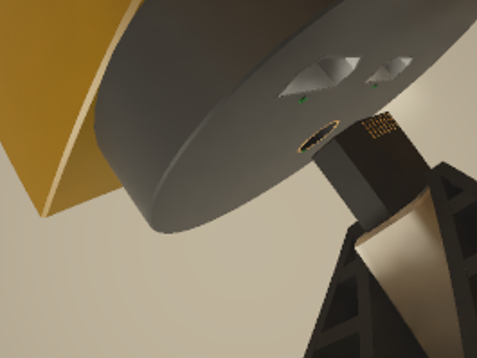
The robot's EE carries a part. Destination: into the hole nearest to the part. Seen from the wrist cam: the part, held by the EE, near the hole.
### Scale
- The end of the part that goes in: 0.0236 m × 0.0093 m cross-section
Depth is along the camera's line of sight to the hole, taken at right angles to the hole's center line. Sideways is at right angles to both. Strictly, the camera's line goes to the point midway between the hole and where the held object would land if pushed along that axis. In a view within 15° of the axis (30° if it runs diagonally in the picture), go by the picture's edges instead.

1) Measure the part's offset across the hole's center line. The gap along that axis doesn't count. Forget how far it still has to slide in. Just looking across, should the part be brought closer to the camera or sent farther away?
farther away

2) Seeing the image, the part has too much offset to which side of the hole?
The left

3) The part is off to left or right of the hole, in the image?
Left

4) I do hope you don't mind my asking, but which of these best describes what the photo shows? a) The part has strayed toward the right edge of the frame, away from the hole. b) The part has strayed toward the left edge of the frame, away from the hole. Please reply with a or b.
b
